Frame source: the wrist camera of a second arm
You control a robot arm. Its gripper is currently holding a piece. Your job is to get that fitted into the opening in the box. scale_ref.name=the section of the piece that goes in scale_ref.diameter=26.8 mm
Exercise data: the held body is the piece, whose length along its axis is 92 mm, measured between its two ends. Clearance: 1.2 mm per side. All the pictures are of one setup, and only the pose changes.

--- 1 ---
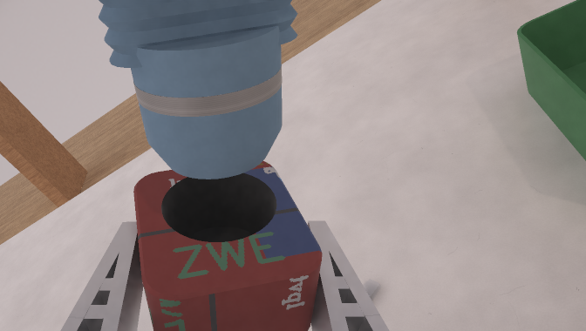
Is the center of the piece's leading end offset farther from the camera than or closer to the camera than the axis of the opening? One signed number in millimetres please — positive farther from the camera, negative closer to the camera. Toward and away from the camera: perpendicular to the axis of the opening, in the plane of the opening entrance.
-9.2
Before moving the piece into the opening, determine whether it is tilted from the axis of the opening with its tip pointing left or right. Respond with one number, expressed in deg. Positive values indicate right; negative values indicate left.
+3.9
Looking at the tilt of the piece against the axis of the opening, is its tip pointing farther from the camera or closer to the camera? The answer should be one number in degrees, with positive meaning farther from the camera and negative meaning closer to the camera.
-3.3
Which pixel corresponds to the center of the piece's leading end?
(217, 151)
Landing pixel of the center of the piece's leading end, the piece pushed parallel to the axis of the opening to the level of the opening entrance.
(220, 226)

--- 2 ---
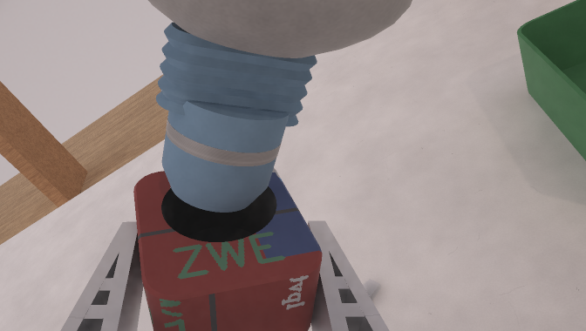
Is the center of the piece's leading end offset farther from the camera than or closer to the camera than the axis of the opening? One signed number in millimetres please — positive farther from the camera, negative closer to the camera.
+2.0
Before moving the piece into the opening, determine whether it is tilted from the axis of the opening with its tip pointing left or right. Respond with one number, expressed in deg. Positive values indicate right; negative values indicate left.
-13.4
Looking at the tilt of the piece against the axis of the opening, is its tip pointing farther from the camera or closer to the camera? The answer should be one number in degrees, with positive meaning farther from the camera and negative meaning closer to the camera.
-6.5
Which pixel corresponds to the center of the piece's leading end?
(212, 188)
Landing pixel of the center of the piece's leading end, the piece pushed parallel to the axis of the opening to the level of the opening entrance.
(212, 197)

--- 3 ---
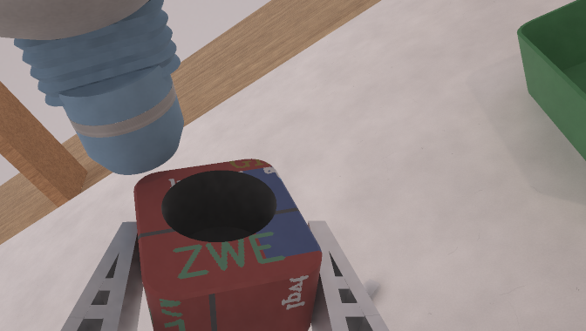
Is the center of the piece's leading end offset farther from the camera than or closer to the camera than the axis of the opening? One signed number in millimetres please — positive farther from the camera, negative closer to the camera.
+18.5
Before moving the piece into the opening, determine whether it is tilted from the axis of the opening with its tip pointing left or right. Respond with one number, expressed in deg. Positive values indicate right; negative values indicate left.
+9.8
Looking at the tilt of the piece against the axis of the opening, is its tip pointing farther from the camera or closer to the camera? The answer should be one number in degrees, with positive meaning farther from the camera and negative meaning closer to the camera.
+3.4
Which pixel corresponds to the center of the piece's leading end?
(141, 149)
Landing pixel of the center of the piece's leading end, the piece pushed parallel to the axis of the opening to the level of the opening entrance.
(145, 170)

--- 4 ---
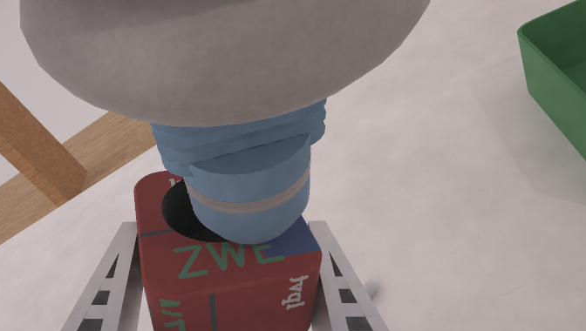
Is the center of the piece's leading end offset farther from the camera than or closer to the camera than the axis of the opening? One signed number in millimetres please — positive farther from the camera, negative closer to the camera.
-6.4
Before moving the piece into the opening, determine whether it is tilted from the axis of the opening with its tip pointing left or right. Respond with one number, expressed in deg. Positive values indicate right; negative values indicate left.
+6.1
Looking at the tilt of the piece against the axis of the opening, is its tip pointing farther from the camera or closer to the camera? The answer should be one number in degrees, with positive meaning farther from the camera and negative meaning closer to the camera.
+9.3
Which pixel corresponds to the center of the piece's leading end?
(251, 208)
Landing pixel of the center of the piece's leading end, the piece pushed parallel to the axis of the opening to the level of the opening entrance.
(251, 218)

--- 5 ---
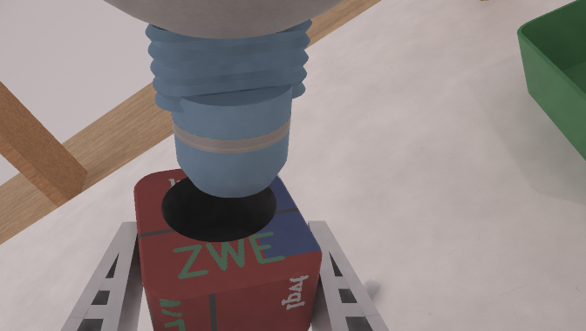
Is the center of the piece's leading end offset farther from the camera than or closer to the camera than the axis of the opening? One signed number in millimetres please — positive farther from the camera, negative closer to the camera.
+3.8
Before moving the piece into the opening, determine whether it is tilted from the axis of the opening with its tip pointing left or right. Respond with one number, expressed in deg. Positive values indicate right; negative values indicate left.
0.0
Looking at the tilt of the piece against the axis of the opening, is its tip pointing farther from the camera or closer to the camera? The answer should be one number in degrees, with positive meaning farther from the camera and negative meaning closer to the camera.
0.0
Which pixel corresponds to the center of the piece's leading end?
(232, 172)
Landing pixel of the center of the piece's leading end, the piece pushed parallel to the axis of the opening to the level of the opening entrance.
(232, 193)
